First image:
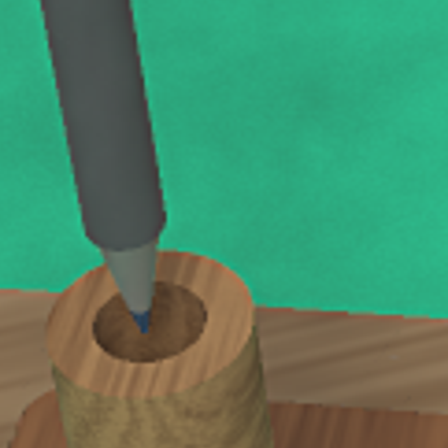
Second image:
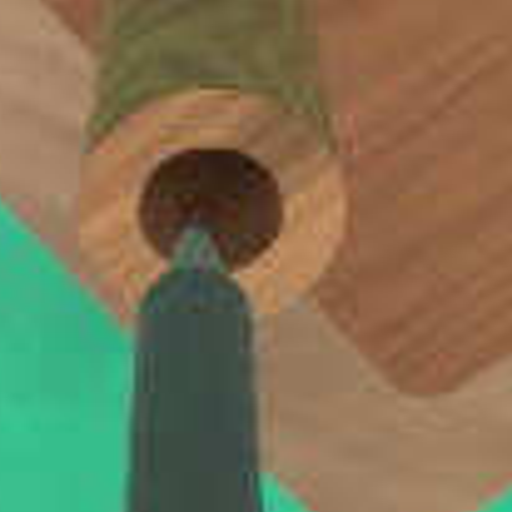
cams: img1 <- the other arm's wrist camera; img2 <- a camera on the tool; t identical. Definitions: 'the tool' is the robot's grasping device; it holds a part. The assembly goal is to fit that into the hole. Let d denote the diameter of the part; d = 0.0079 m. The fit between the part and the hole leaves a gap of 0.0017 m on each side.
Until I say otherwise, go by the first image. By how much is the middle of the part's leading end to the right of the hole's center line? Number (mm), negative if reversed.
-1

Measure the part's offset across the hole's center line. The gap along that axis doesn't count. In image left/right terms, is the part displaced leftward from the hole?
Yes

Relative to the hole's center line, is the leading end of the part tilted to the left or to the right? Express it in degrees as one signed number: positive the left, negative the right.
0

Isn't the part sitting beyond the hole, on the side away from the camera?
No

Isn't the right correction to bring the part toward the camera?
No
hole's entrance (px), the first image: (149, 321)
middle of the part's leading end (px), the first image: (144, 330)
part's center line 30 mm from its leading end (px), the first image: (101, 91)
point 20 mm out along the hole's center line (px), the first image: (122, 166)
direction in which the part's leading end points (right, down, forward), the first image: [0.09, 0.81, 0.58]
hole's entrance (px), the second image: (211, 211)
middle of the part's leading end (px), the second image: (195, 221)
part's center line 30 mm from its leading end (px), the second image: (193, 450)
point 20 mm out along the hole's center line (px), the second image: (213, 351)
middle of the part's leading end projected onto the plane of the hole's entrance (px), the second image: (195, 220)
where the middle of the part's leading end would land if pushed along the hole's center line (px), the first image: (144, 331)
